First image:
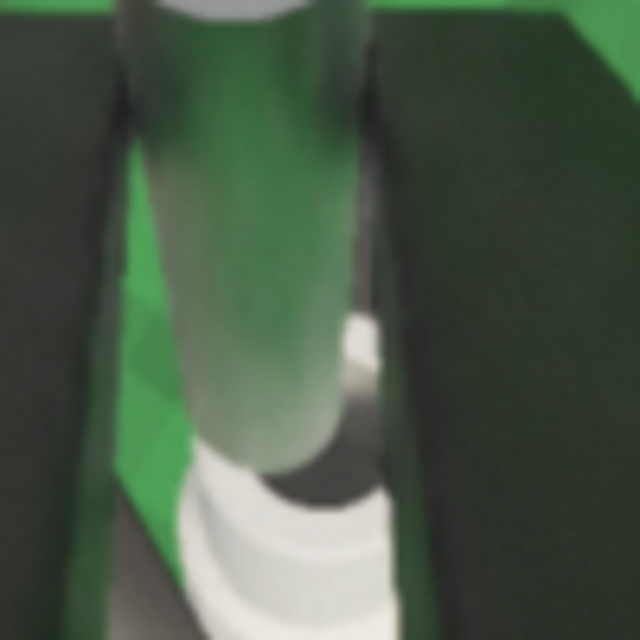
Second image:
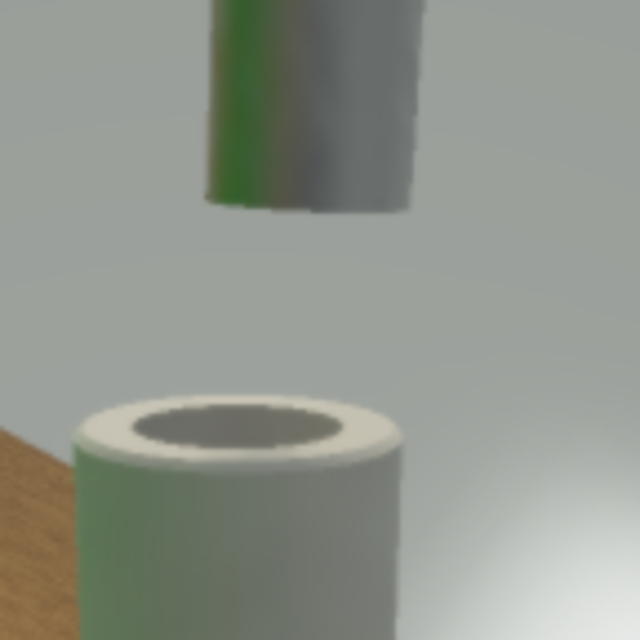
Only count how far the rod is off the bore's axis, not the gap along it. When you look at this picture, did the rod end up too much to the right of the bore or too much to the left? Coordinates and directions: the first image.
left
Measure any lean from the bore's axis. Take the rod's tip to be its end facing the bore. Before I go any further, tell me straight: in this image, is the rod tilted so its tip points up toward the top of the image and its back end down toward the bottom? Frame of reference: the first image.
Yes
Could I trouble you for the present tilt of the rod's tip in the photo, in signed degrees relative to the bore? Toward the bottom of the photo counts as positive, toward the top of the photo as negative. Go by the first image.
-4°
